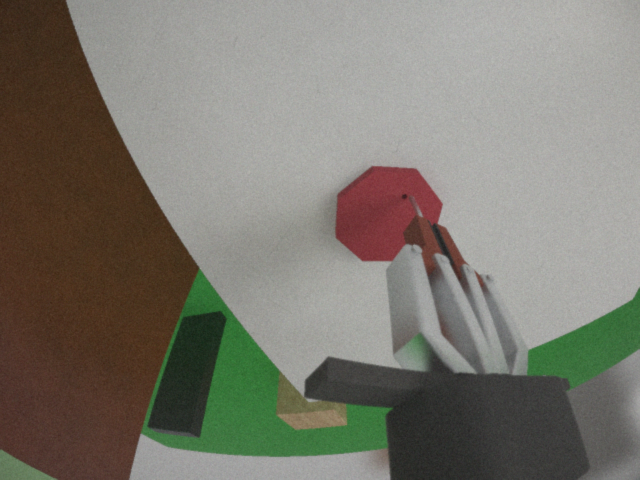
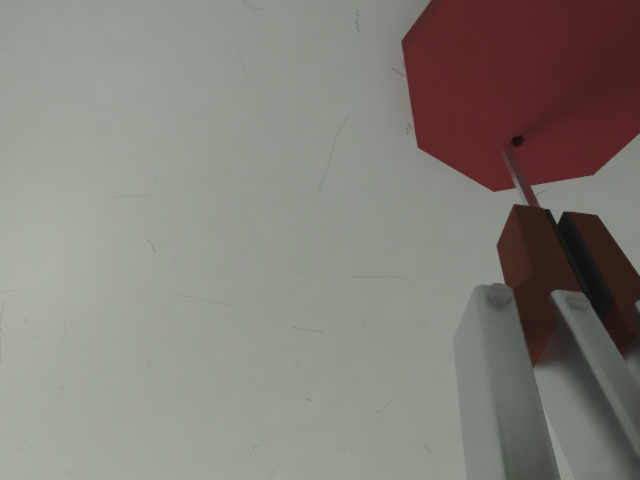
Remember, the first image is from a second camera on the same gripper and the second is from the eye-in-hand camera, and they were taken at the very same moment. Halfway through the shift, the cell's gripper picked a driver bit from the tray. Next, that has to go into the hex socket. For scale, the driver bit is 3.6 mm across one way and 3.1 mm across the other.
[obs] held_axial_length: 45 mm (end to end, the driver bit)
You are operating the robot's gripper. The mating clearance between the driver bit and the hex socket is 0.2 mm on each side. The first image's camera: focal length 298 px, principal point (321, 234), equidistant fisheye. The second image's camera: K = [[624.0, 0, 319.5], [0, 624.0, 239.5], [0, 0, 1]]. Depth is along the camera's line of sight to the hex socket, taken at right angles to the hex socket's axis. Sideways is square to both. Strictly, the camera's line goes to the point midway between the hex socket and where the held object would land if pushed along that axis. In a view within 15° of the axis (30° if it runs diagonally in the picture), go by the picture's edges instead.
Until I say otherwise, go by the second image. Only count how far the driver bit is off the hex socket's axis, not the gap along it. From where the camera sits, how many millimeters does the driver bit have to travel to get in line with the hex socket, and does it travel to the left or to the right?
3.8 mm, to the right
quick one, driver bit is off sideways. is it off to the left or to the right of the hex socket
to the left
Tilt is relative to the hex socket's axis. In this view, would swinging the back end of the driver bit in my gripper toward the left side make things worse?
No
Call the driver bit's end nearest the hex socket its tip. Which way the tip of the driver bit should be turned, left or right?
It should be turned to the right.
